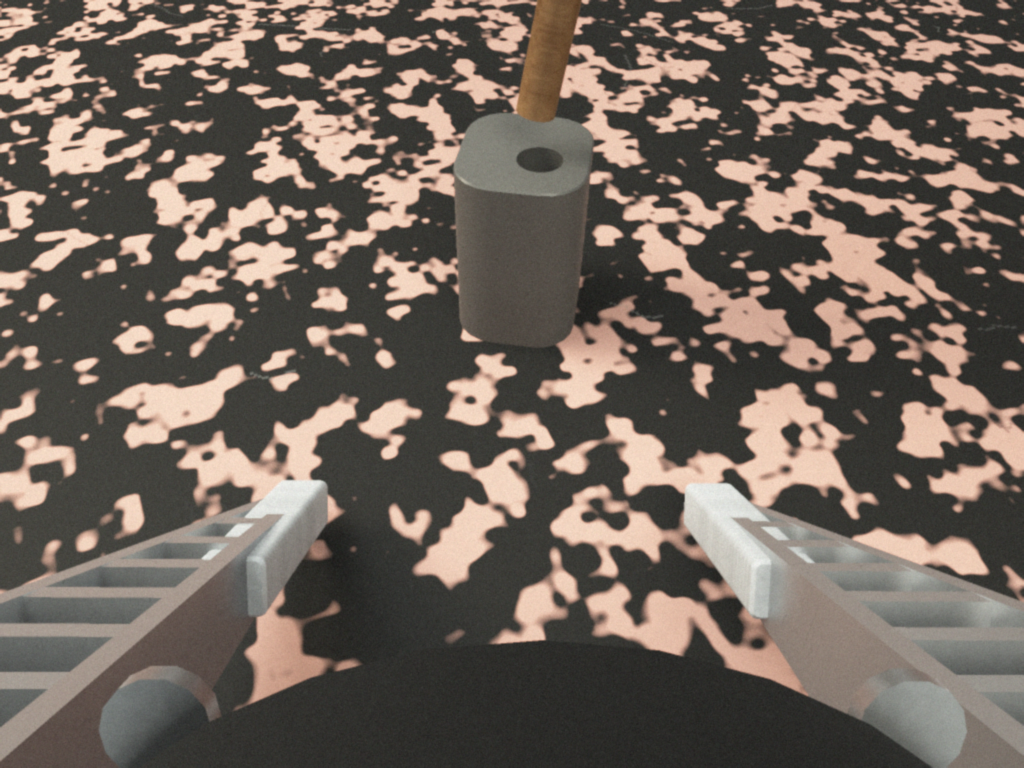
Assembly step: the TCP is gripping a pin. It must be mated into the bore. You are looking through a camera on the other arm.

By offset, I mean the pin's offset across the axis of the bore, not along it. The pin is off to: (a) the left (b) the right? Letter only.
a
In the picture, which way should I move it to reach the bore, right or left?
right
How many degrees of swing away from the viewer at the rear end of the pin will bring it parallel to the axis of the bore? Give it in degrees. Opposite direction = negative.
-4.5
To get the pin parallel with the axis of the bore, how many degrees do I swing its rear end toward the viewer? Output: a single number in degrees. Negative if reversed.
4.5
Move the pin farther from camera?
No
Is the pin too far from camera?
Yes
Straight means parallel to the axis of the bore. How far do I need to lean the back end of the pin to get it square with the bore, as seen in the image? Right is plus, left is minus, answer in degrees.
-9.4°
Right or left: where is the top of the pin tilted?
right
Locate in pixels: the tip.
[535, 112]
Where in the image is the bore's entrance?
[539, 159]
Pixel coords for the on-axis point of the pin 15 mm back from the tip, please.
[551, 35]
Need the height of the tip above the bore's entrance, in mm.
9 mm
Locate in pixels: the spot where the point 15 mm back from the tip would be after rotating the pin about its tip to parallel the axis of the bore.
[538, 36]
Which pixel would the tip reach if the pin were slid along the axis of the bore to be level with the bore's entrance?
[533, 152]
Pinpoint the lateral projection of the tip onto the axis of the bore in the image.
[541, 119]
